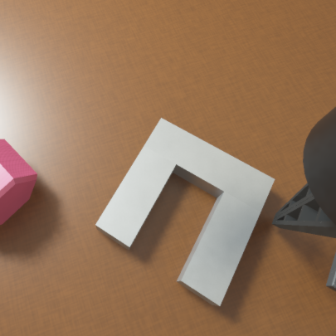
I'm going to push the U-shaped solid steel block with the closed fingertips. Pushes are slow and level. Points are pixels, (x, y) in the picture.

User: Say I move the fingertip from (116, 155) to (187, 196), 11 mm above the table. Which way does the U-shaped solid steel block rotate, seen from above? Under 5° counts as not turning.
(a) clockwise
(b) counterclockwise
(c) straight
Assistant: c

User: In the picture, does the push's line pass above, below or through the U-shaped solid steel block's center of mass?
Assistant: Through it

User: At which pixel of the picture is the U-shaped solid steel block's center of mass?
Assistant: (188, 197)

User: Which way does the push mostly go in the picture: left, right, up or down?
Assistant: right
